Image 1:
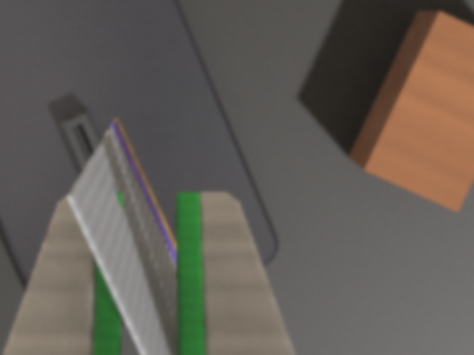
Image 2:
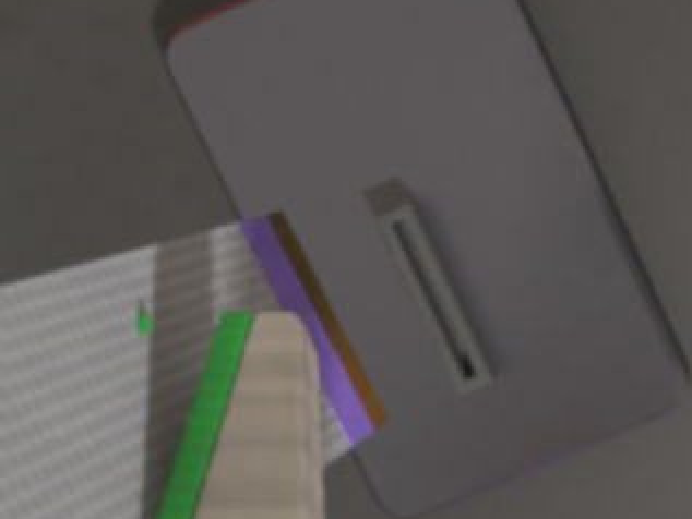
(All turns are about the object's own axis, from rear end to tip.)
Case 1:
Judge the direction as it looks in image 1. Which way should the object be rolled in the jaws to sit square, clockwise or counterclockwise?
Clockwise
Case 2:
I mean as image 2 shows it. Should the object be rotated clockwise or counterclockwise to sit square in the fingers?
Clockwise
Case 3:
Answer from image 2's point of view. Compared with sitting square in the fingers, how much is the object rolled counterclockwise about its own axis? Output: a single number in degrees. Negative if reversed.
24
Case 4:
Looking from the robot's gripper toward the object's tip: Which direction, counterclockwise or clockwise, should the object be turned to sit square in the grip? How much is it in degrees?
24° clockwise
